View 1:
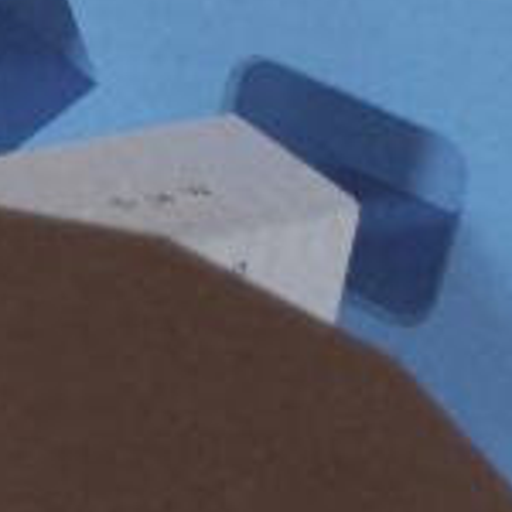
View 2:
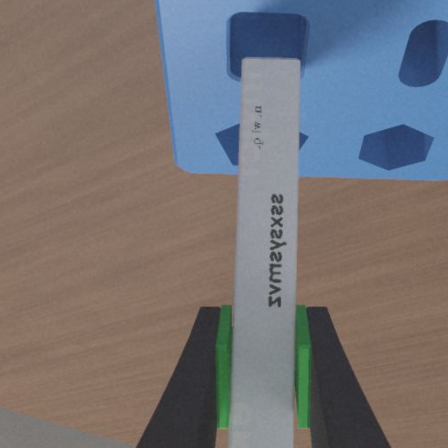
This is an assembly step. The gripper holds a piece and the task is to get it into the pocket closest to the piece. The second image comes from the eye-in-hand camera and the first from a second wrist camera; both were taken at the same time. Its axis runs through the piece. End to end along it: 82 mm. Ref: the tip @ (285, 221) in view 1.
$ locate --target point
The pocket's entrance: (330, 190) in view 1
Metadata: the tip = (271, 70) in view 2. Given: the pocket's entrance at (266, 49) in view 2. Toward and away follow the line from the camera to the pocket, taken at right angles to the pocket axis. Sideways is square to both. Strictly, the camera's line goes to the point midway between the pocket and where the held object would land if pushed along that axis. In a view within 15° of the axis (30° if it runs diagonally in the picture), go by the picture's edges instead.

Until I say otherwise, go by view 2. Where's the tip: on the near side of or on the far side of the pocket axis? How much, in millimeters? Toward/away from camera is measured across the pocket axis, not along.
far side, 0.6 mm
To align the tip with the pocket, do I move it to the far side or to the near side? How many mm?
near side, 0.6 mm
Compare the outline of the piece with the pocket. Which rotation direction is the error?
Counterclockwise
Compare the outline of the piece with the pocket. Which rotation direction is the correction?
Clockwise
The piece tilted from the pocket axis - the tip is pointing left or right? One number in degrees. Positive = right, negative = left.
1
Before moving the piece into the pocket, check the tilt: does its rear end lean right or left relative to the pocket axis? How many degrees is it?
left, 1°
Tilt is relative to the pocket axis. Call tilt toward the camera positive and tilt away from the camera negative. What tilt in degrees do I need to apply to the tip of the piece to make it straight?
-21°
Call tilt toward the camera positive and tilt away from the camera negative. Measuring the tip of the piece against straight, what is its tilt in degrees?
+21°
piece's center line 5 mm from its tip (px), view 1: (233, 232)
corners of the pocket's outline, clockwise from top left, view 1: (241, 52), (468, 152), (420, 330), (203, 225)
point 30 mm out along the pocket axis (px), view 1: (114, 328)
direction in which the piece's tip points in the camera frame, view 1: [0.87, -0.15, 0.47]
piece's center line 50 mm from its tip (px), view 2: (264, 311)
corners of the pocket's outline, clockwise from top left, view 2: (229, 13), (307, 16), (300, 82), (229, 79)
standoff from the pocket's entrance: 5.3 mm
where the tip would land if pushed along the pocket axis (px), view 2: (271, 52)
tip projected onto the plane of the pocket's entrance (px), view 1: (320, 199)
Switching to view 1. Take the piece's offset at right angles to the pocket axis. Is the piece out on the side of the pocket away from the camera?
Yes
